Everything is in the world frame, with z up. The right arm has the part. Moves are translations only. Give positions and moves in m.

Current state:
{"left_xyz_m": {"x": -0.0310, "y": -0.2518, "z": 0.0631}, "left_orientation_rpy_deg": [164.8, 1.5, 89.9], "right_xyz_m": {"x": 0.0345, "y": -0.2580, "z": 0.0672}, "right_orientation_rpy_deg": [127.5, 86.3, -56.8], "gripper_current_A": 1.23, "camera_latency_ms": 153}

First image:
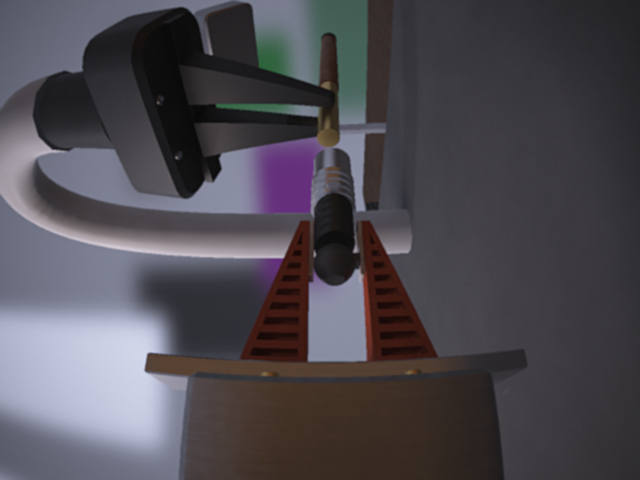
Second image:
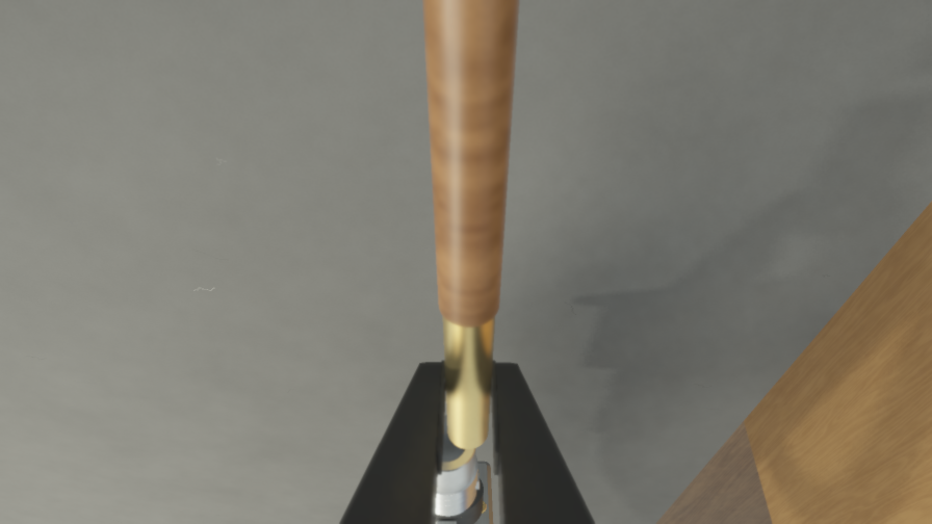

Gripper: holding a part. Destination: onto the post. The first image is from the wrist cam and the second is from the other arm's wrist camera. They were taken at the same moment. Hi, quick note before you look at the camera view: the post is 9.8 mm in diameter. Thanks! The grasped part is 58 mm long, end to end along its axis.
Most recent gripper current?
1.23 A
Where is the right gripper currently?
{"x": 0.0345, "y": -0.2580, "z": 0.0672}
